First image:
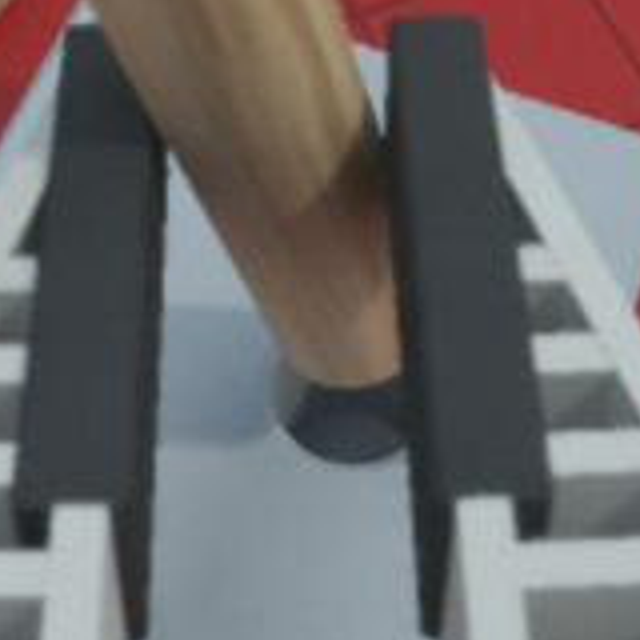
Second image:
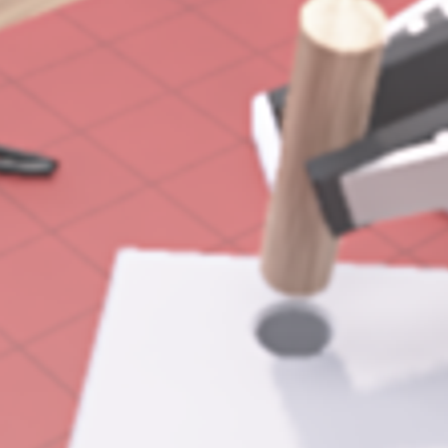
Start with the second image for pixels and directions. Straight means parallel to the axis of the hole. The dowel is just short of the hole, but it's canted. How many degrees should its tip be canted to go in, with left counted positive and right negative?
-6°

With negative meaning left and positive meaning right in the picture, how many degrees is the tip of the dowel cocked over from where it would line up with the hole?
-6°

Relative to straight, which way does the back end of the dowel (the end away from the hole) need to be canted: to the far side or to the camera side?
Far side

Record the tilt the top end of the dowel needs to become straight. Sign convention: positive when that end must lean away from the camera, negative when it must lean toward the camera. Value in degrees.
11°

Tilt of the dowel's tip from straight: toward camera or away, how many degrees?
Away, 11°
